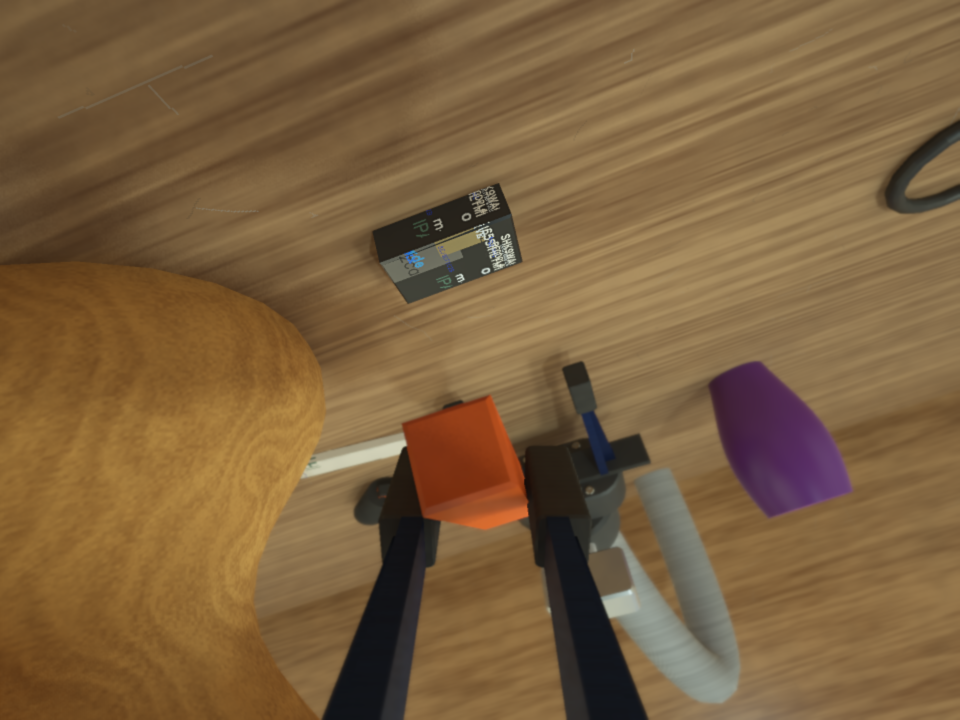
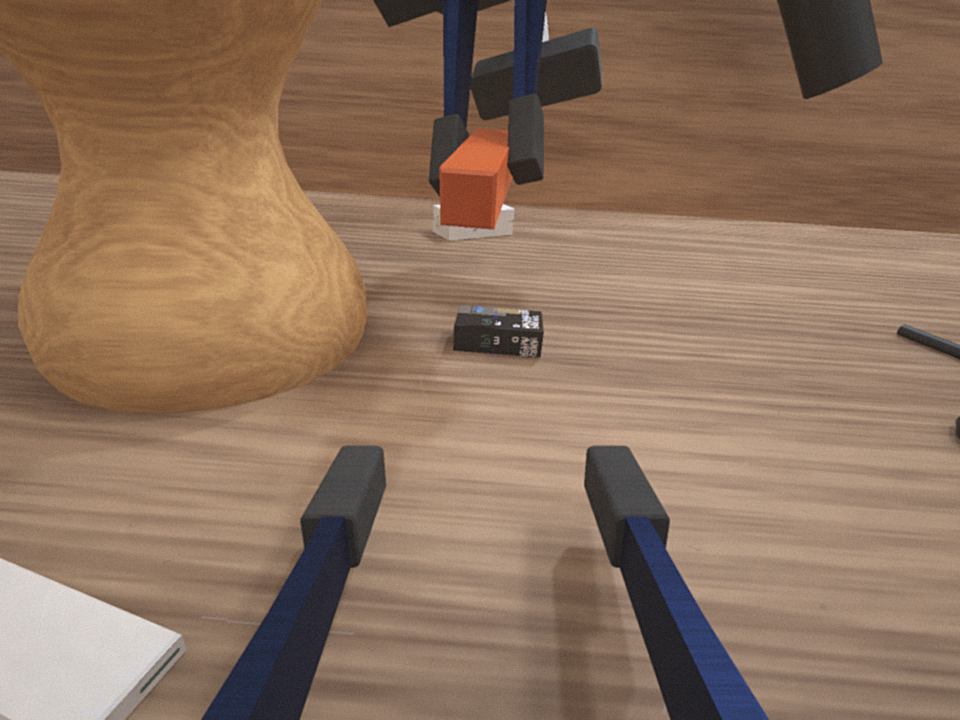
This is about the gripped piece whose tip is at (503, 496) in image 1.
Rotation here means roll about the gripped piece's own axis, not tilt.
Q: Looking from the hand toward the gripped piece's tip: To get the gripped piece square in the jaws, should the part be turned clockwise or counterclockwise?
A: Clockwise
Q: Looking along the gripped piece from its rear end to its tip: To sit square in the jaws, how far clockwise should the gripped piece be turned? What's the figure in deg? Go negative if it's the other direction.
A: 16
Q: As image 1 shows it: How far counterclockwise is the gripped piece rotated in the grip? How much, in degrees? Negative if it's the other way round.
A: 16
